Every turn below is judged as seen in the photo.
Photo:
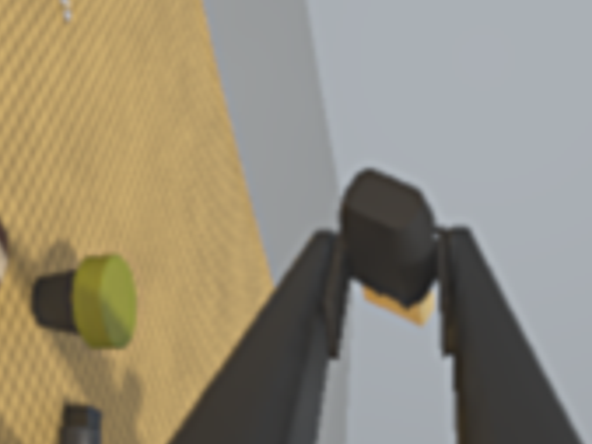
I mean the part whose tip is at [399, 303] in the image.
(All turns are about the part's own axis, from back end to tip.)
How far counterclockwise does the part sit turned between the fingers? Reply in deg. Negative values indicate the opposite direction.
-29
